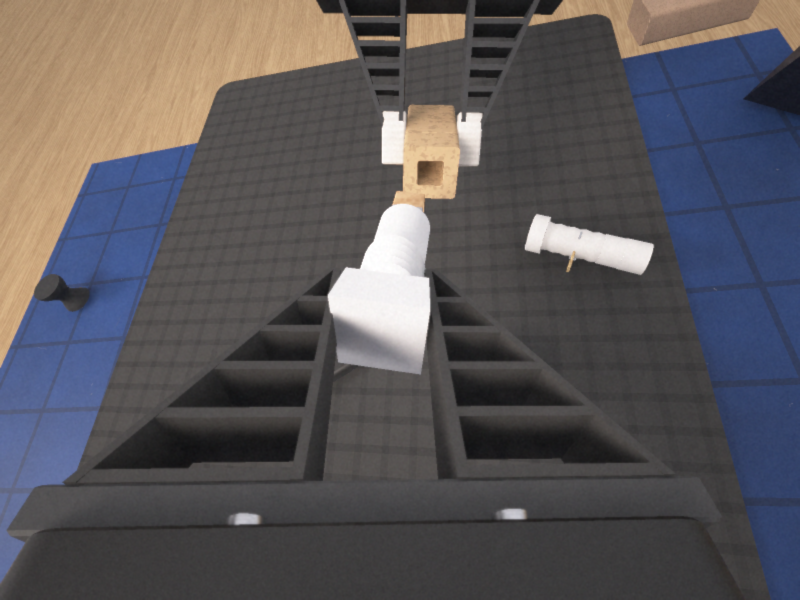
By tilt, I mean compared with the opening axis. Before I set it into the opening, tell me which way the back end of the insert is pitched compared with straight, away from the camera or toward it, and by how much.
Away from the camera by 2°
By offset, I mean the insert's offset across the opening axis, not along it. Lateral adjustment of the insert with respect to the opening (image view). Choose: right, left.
Right
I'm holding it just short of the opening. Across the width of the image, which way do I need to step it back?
To the right.
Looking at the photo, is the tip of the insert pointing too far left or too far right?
It's pointing too far right.
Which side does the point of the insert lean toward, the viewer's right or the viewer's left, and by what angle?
The viewer's right, 5°
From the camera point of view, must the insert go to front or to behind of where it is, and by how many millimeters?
To behind, 4.0 mm
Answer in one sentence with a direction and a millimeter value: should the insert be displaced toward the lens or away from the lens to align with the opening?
It should be displaced 4.0 mm away from the lens.
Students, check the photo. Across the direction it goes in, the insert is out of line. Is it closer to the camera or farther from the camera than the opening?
Closer
